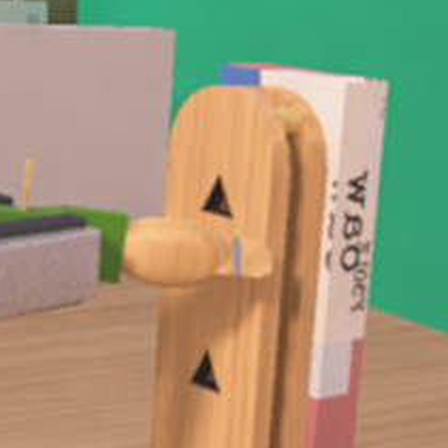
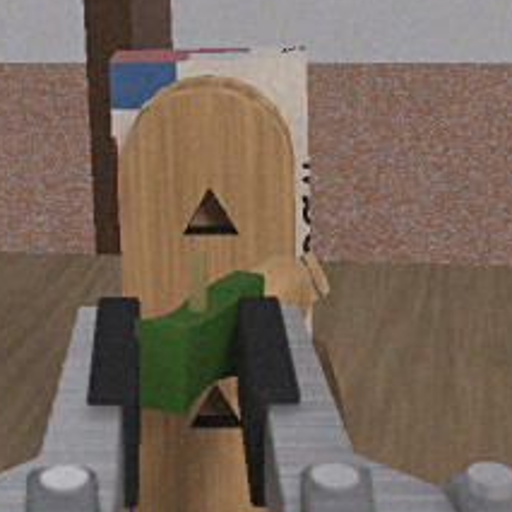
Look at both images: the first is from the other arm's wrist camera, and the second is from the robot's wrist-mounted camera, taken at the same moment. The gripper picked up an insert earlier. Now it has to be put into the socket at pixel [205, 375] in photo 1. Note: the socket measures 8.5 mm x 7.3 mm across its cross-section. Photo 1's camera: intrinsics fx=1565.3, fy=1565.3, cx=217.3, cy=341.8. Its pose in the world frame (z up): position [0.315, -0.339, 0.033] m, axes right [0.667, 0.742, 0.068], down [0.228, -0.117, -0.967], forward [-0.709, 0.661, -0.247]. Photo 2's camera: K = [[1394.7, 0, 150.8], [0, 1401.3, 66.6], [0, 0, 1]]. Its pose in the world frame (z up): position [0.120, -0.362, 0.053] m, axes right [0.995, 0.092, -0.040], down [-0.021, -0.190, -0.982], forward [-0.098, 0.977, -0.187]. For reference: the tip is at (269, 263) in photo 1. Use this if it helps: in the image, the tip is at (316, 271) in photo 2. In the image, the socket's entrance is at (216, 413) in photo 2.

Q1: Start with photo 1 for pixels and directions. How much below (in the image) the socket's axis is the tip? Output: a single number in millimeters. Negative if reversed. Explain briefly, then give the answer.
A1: Tip at (269, 263), socket at (205, 375)
Gap along the axis ≈ 2.0 mm
Pushed straight in, it lands at (277, 262)
Its miss has a component of 100.8 px toward the top of the picture
Scale that way ≈ 5.51 px/mm
Offset = 100.8 / 5.51 = 18.3 mm
Answer: -18.3

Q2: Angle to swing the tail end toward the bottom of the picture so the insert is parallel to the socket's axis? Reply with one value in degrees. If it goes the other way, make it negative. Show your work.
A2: Tip at (269, 263)
30 mm back along its center line: (106, 246)
If it were straight, that would be at (136, 279)
The difference has a component of 39.1 px toward the top of the picture
At about 6.06 px/mm, that's 39.1 / 6.06 = 6.5 mm
Its tail end leans asin(6.5 / 30) = 13° that way, so its tip points toward the bottom of the picture
Answer: 13

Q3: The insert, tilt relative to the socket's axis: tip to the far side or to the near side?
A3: near side

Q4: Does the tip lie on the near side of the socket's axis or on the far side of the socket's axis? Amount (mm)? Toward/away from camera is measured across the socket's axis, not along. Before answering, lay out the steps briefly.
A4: Photo 1: tip at (269, 263), socket at (205, 375)
Photo 2: tip at (316, 271), socket at (216, 413)
Let g be the gap along the axis, d the offset away from photo 1's camera, and s the offset downward in photo 1
s ≈ -18.3 mm
In photo 1 it looks -14.3 mm out along the axis: 0.76 g + 0.65 d + 0.03 s = -14.3
In photo 2 it looks 13.2 mm across the axis (right is positive): -0.9 d + 0.44 s = 13.2
Solving: g = 2.1 mm, d = -23.6 mm
Answer: near side, 23.6 mm
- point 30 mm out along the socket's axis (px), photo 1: (77, 397)
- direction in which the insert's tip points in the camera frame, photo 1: [0.92, 0.08, 0.38]
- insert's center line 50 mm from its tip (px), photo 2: (180, 354)
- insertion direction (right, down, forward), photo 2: [0.09, -0.19, 0.98]
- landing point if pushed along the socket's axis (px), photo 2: (315, 267)
